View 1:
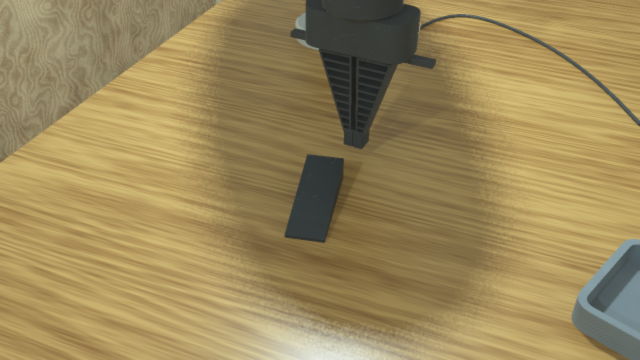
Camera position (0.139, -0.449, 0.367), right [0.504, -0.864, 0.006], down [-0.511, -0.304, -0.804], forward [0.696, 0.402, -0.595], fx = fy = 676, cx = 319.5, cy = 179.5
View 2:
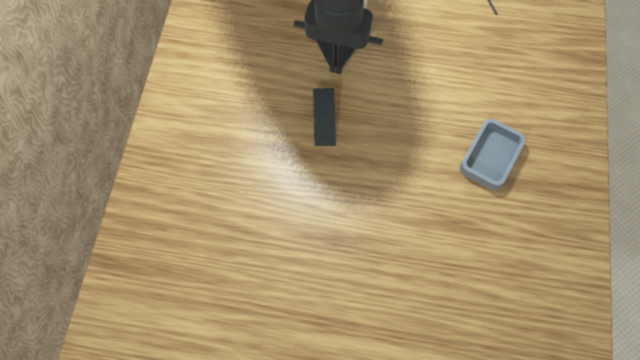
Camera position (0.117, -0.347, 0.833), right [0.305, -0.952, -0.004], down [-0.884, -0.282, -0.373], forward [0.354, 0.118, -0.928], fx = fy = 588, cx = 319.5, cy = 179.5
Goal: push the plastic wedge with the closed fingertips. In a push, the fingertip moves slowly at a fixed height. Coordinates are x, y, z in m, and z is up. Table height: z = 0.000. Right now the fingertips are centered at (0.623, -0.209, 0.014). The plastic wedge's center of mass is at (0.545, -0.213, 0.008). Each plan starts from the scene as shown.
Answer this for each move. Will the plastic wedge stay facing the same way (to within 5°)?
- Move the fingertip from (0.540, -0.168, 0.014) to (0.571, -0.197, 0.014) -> No.
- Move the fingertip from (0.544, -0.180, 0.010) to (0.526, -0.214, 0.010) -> No.
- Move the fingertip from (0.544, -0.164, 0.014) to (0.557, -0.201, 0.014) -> No.
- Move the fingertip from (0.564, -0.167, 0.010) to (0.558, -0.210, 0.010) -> No.
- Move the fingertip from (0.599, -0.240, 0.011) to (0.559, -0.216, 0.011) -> No.
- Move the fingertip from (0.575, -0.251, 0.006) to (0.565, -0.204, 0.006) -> No.
